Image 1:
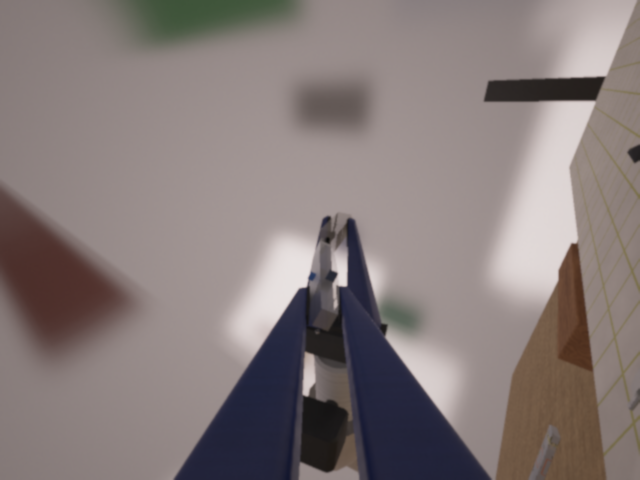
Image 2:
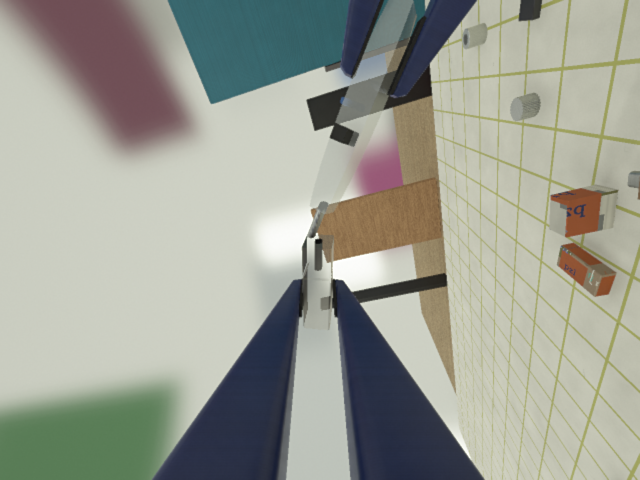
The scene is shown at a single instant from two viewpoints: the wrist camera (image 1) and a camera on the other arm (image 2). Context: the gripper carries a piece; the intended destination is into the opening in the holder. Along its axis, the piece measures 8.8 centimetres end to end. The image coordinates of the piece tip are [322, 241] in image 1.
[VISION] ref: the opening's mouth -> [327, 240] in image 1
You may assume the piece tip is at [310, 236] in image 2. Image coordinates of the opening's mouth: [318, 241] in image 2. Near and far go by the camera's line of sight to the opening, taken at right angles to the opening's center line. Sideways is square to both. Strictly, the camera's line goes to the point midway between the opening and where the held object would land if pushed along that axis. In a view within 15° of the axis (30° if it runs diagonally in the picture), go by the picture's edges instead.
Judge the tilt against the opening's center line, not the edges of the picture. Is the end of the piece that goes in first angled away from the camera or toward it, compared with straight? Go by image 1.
away

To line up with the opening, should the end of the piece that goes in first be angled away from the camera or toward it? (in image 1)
toward

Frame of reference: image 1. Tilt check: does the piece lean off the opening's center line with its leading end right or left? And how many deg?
16° left

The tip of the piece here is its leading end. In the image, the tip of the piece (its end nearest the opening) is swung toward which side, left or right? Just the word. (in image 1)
left

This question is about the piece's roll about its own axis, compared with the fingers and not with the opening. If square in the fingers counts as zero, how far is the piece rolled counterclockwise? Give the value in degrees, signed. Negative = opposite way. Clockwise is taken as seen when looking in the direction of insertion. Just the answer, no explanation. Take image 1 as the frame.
-27

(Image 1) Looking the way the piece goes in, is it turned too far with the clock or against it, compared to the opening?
With it

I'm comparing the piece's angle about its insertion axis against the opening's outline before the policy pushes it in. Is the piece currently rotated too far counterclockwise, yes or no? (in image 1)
No.
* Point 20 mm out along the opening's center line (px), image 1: [317, 252]
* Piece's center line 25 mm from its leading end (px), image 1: [322, 256]
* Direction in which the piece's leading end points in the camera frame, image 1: [0.00, -0.41, 0.91]
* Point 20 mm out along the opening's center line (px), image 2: [318, 197]
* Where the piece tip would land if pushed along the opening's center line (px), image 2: [310, 240]
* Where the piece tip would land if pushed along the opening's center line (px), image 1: [323, 239]
